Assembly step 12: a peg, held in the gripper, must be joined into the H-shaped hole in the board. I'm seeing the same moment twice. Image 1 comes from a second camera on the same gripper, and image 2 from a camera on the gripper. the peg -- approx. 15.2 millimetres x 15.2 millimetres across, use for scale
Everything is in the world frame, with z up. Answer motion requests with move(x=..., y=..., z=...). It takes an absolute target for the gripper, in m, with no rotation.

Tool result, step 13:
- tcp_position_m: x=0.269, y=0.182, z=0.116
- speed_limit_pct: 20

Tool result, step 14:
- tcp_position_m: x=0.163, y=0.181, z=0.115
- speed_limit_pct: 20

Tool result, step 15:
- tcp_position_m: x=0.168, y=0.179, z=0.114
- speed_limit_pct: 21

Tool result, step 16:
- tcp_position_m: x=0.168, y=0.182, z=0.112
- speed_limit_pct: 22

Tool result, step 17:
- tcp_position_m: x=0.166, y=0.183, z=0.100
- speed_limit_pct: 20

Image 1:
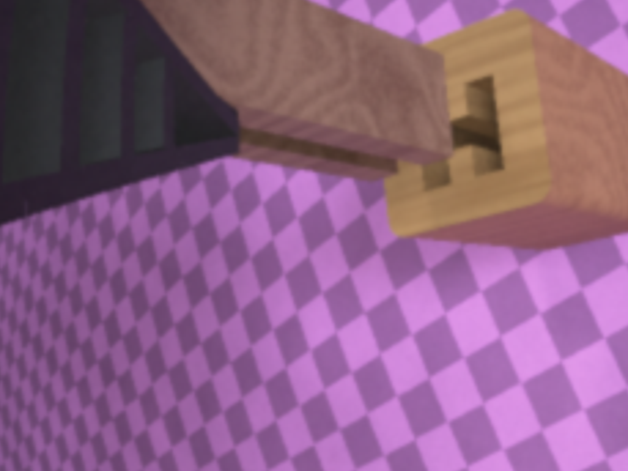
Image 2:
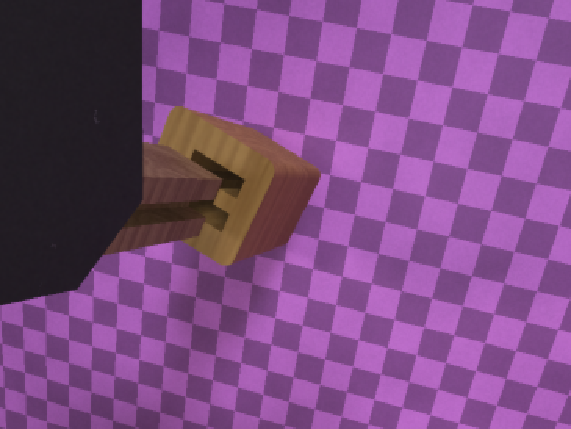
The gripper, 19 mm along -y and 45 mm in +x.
move(x=0.211, y=0.164, z=0.100)
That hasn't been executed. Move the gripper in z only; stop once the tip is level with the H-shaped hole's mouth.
move(x=0.166, y=0.183, z=0.087)
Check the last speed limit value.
20%
